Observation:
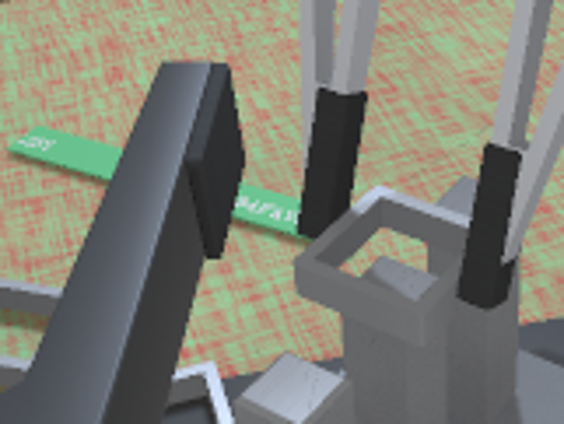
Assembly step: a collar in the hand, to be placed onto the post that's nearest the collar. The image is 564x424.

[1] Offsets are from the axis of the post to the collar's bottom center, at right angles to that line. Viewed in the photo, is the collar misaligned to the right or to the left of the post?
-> Right
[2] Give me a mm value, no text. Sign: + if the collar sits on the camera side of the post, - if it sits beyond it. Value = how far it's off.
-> -1.7
